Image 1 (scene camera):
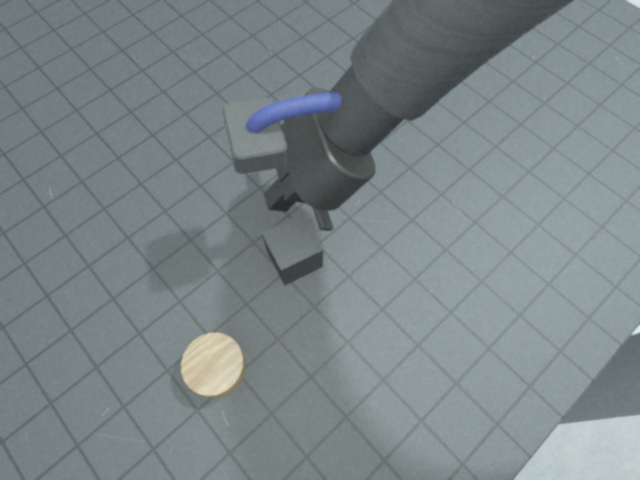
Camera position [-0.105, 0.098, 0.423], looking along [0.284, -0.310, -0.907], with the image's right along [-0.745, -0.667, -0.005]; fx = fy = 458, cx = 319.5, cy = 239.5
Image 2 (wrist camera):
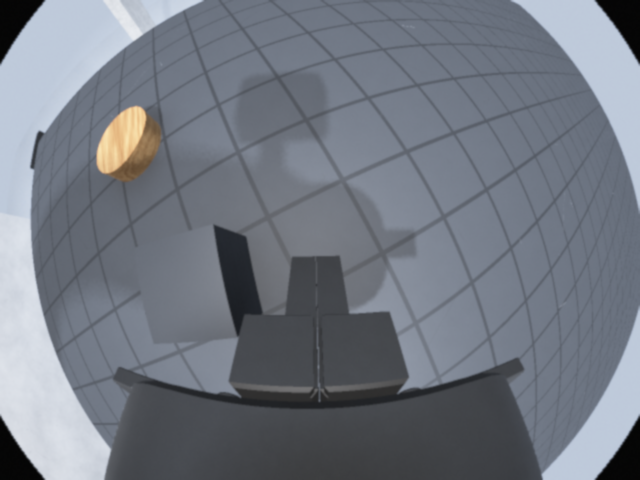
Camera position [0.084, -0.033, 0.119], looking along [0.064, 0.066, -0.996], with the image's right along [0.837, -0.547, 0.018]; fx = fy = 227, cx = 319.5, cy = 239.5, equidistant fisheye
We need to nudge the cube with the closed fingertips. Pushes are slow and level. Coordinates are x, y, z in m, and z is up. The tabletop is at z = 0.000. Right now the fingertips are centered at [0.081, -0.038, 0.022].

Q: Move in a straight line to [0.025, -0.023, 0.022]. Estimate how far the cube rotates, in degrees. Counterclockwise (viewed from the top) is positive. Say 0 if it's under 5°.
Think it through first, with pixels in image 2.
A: The push goes from [316, 274] to [200, 309].
In image 2, it goes mostly left.
The center of mass is at [201, 285].
The push's line passes below the center of mass.
Pushing left, below the center of mass, turns it clockwise.
Answer: -44
